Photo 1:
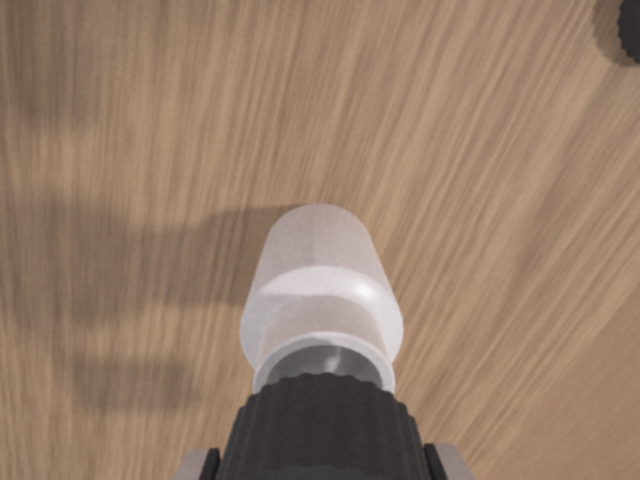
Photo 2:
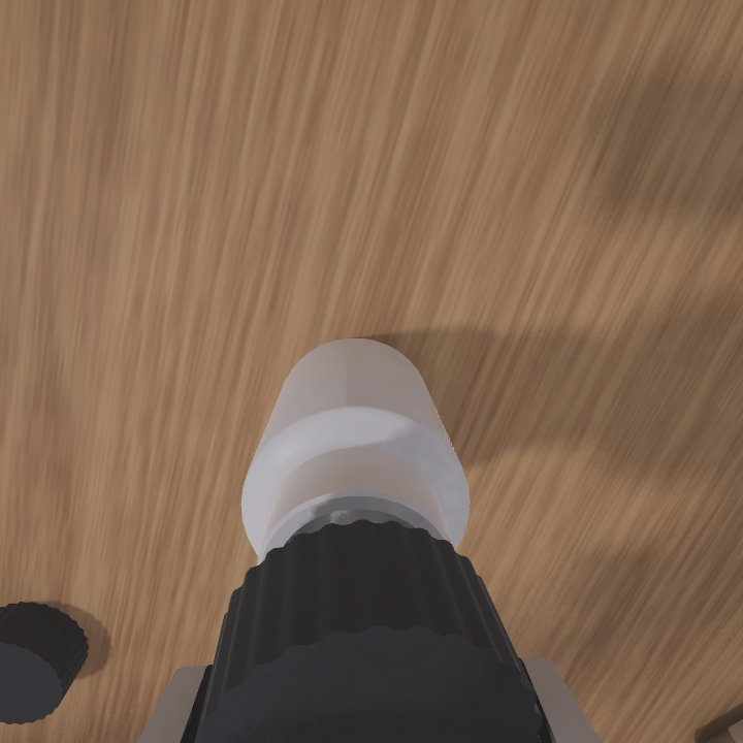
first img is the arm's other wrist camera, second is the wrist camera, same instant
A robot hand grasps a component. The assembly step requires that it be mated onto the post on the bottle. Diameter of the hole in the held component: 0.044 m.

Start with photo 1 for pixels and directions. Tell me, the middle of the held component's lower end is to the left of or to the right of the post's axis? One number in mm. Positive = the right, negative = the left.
-0.3
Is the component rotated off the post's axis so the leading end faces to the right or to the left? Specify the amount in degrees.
Right, 4.1 degrees
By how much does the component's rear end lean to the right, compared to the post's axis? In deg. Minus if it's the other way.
-4.1
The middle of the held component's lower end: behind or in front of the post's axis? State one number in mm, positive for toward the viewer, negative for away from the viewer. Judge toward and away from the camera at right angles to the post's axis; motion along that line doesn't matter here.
-1.6
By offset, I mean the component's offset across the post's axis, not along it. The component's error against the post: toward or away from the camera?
Away
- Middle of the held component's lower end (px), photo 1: (325, 442)
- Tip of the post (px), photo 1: (324, 391)
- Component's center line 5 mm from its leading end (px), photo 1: (324, 461)
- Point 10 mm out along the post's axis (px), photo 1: (325, 421)
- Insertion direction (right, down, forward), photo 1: [-0.02, -0.40, 0.92]
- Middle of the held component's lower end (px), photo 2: (359, 633)
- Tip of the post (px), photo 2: (357, 579)
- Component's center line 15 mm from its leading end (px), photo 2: (368, 716)
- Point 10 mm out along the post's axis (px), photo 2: (357, 618)
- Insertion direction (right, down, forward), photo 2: [-0.02, -0.31, 0.95]
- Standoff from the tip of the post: 14.9 mm
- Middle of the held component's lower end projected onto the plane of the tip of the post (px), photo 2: (358, 573)
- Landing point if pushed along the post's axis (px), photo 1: (323, 395)
